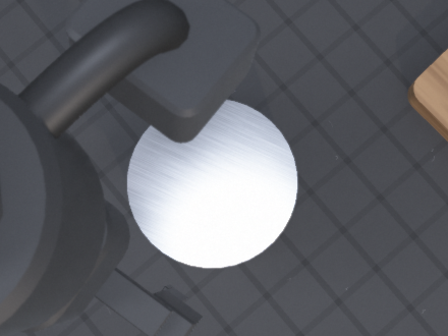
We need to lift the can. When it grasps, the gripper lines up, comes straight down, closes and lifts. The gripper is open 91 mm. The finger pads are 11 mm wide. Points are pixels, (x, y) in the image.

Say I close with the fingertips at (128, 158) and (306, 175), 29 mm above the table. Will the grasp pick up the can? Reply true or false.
true
